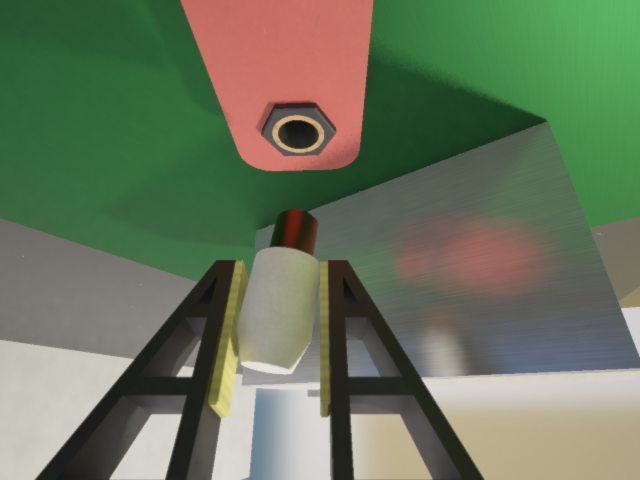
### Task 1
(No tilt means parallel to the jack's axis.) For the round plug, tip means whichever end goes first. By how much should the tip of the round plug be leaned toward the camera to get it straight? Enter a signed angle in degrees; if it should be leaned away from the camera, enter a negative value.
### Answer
4°

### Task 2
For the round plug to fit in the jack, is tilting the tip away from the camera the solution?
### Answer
No

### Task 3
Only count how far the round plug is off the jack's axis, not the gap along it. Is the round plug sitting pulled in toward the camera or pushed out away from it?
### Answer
Pushed out away from the camera, 5.1 mm.

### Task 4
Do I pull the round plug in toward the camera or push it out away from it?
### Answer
Pull it in toward the camera, 5.1 mm.

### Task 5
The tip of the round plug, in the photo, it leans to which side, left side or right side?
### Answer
right

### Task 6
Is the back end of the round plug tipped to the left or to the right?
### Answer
left

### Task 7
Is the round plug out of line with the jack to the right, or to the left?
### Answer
right

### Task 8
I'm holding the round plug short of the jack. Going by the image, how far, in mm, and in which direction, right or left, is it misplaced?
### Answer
1.0 mm, right
